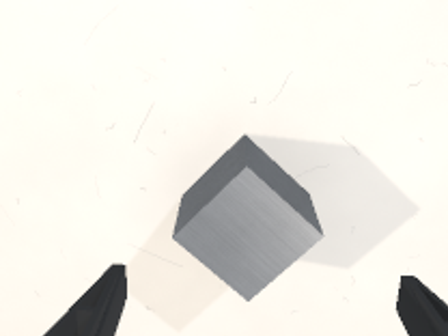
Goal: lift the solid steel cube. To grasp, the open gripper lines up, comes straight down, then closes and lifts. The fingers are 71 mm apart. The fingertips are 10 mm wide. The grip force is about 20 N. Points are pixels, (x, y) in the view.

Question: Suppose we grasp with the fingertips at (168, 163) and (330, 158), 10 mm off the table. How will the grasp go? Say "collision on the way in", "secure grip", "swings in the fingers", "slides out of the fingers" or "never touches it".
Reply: slides out of the fingers
